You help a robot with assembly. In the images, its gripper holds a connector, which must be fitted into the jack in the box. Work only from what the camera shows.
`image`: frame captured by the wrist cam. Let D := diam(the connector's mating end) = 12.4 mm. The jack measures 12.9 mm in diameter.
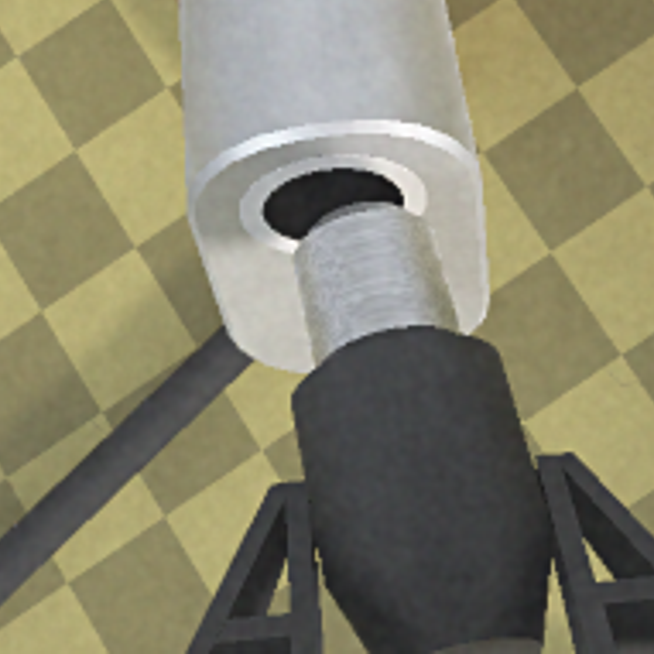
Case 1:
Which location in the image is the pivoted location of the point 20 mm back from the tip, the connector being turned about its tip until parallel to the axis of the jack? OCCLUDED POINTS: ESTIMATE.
(389, 460)
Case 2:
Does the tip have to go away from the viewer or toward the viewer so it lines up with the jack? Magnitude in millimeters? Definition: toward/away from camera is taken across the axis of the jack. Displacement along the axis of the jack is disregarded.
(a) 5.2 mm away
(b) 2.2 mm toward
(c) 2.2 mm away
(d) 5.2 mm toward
c
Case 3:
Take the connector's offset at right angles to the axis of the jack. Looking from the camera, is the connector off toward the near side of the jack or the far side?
Near side
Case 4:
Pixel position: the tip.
(358, 228)
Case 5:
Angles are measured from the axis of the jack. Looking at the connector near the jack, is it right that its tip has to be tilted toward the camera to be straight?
No
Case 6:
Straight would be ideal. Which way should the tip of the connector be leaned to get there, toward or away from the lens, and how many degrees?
Away from the lens, 1.6°
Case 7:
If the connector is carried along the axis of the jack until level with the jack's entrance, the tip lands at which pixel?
(353, 191)
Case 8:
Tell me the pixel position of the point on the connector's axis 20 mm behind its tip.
(414, 459)
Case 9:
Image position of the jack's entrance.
(333, 206)
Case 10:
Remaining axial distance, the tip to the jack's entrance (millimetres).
3.7 mm
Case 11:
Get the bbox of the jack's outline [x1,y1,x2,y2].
[262, 167, 403, 243]
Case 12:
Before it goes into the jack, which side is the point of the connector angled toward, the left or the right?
It's angled toward the left.
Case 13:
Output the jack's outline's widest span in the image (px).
142
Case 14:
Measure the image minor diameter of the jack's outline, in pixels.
74
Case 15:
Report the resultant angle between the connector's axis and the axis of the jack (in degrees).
5.9
